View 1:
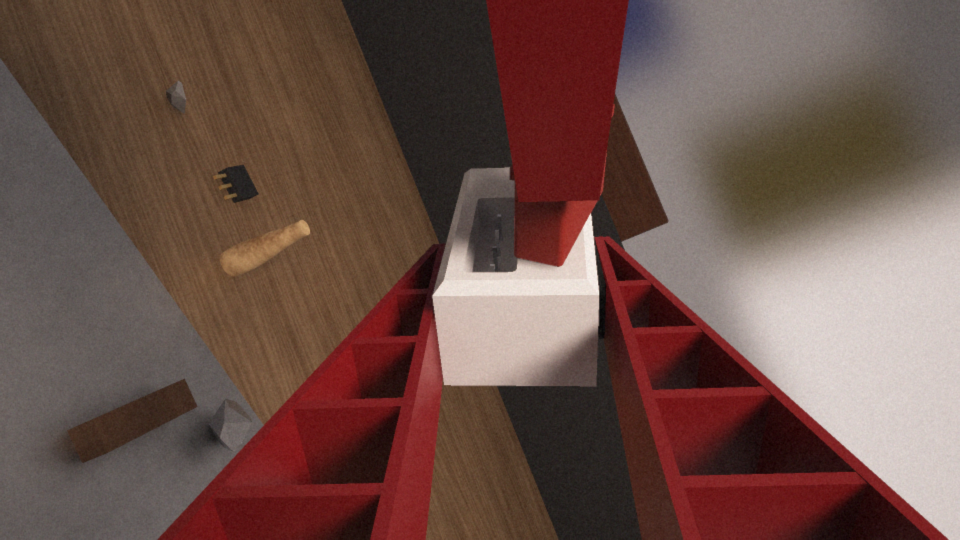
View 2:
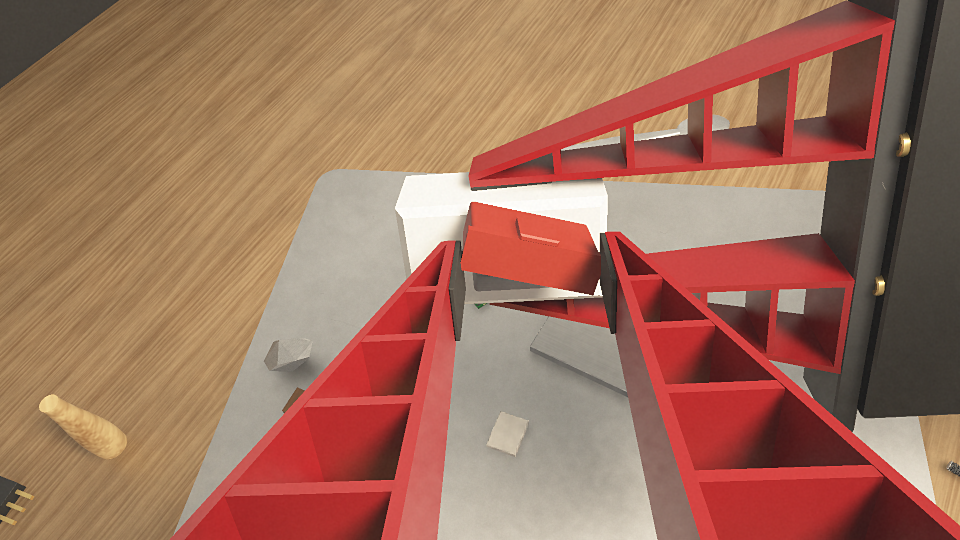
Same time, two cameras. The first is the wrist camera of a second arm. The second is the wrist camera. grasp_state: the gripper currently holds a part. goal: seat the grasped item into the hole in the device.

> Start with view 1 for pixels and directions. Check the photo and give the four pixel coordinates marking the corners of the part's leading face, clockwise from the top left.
(561, 182), (603, 190), (561, 268), (512, 258)

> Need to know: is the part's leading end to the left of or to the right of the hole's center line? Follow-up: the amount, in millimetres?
11.9 mm right

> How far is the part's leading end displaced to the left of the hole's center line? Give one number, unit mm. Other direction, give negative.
-11.9

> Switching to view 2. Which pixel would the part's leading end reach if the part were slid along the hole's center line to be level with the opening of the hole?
(525, 227)

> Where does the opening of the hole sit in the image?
(531, 272)

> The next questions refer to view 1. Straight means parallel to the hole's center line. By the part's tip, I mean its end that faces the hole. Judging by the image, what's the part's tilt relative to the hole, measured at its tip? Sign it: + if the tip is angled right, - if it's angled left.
-3°

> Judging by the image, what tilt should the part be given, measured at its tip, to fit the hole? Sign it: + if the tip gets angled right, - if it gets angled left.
3°

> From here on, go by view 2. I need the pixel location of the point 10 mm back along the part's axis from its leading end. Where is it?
(529, 248)

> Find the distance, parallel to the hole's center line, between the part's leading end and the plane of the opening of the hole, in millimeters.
1.3 mm

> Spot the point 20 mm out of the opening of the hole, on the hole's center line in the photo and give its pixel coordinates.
(533, 320)

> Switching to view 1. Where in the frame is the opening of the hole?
(495, 231)

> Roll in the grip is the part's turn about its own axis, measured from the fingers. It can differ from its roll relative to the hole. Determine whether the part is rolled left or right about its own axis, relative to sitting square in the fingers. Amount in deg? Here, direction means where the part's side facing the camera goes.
18° left

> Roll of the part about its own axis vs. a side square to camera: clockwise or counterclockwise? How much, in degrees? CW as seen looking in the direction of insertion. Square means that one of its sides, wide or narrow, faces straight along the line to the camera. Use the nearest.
16° clockwise

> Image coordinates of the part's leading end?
(561, 221)

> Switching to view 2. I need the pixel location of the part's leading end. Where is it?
(525, 229)

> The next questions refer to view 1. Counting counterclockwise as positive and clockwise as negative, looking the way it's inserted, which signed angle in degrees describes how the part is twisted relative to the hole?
-18°

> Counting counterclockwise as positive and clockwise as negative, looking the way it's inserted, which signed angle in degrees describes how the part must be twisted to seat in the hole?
18°

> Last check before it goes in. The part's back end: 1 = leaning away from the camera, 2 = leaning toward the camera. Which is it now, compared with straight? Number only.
2

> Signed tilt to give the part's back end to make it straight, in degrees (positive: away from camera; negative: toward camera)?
+4°

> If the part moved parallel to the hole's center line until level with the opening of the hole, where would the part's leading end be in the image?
(561, 228)

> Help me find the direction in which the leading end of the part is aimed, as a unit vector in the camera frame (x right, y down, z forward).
[0.02, 0.79, 0.61]

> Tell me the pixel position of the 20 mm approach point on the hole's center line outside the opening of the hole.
(488, 125)

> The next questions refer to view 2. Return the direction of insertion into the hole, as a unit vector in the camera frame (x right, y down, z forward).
[0.03, -0.51, 0.86]

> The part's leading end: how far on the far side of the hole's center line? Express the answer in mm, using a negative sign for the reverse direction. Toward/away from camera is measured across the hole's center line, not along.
-11.9

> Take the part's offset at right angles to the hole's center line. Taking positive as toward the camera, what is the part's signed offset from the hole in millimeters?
+11.9 mm
